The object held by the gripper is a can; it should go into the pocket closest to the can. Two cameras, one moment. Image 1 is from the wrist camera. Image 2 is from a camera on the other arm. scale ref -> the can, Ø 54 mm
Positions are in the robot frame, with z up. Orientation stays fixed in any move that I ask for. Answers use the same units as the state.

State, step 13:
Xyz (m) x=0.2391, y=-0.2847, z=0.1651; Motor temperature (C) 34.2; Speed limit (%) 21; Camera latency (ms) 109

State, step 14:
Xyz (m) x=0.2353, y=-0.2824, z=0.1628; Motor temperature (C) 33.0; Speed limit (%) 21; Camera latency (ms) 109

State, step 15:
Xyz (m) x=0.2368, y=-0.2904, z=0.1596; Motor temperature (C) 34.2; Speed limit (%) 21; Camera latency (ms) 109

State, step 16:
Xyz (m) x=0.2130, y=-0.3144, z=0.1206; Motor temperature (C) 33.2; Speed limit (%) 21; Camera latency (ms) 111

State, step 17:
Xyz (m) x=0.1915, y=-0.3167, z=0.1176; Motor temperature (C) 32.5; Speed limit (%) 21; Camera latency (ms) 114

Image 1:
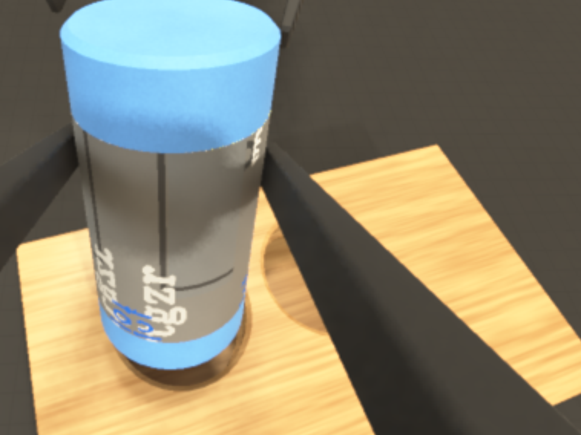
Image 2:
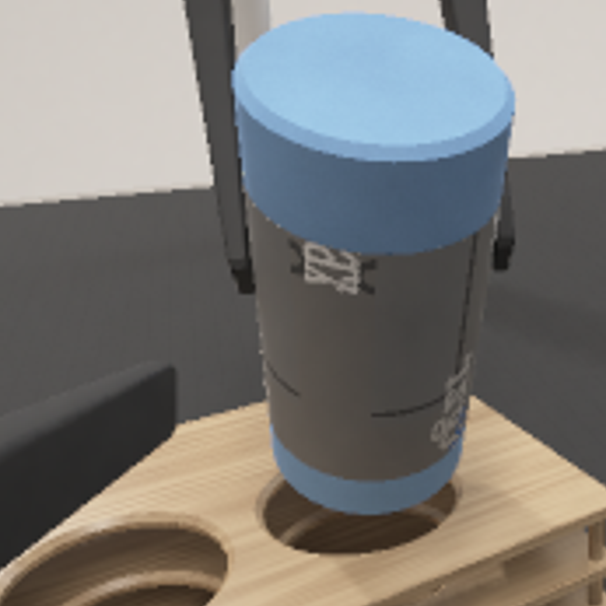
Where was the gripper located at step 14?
x=0.2353, y=-0.2824, z=0.1628

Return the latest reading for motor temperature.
32.5 C
